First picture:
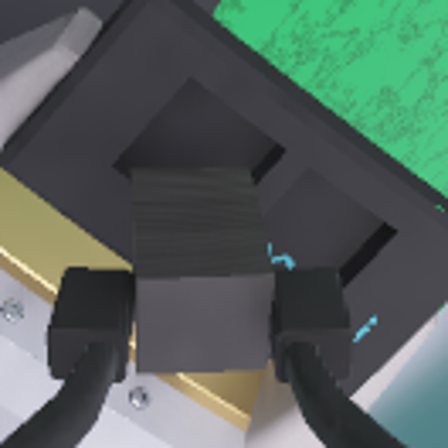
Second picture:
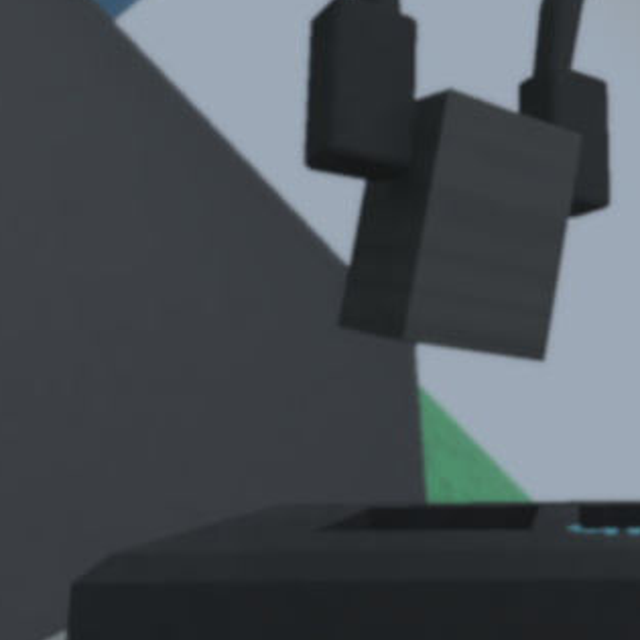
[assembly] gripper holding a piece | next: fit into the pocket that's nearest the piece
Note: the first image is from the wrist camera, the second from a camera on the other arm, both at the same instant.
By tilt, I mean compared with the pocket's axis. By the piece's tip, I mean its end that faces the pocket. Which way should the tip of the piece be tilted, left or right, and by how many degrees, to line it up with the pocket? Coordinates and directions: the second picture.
Right, 9.3 degrees
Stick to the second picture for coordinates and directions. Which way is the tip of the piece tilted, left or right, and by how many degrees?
Left, 9.3 degrees
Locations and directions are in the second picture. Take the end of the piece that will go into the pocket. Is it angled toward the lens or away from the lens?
Away from the lens
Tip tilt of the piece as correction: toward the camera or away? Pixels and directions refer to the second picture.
As correction, the tip should be tilted 6.6° toward the camera.
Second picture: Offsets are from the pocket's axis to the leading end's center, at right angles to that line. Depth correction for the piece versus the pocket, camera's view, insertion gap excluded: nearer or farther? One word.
farther
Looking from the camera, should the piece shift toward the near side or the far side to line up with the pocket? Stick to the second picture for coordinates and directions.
Far side
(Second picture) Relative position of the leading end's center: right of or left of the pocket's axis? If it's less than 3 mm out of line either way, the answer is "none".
none
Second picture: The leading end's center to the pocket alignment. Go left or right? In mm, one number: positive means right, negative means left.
0.5
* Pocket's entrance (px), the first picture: [199, 159]
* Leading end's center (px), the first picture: [189, 215]
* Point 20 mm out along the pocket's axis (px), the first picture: [199, 207]
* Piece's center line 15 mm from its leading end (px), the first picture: [197, 275]
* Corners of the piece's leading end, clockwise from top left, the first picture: [131, 168], [249, 166], [243, 257], [132, 260]
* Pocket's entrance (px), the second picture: [440, 517]
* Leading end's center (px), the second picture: [438, 344]
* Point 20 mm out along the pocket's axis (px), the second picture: [442, 340]
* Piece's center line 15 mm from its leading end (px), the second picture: [461, 216]
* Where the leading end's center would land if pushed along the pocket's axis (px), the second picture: [436, 519]
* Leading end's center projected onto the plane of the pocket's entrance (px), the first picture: [190, 167]
